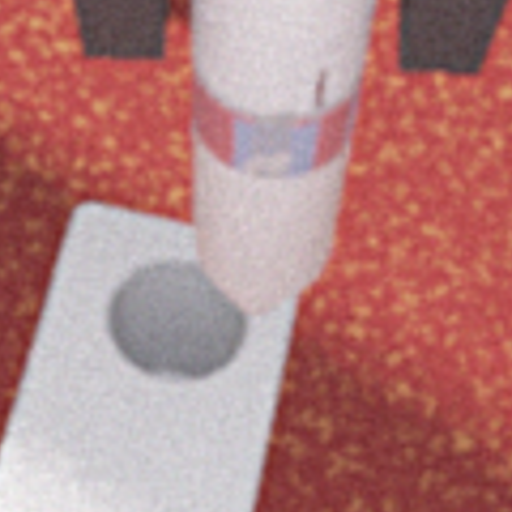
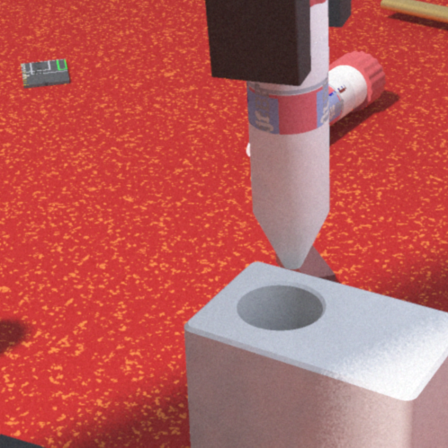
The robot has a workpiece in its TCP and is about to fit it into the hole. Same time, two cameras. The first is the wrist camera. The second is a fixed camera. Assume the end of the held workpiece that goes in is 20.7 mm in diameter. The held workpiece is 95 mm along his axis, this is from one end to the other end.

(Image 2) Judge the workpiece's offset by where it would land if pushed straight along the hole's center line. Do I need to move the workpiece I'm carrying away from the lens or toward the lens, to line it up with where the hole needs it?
I need to move it toward the lens.
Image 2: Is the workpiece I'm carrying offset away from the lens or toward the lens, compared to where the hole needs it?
It's offset away from the lens.
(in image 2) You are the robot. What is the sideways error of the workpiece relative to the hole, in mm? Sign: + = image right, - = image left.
+4 mm
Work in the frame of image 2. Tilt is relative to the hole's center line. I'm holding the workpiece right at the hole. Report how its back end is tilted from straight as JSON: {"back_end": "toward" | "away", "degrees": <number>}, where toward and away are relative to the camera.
{"back_end": "toward", "degrees": 4}
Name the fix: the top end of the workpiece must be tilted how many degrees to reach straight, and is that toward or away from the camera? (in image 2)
4 degrees away from the camera
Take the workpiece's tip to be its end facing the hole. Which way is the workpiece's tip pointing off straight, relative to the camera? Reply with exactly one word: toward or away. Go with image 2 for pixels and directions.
away
